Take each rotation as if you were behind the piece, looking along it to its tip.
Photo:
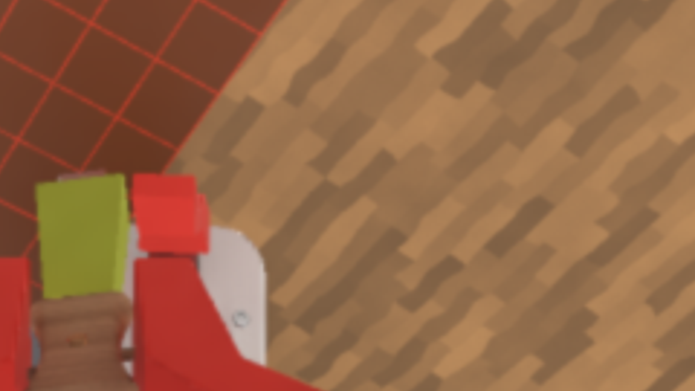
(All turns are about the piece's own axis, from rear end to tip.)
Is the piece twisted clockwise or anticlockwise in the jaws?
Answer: anticlockwise

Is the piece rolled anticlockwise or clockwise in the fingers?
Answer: anticlockwise
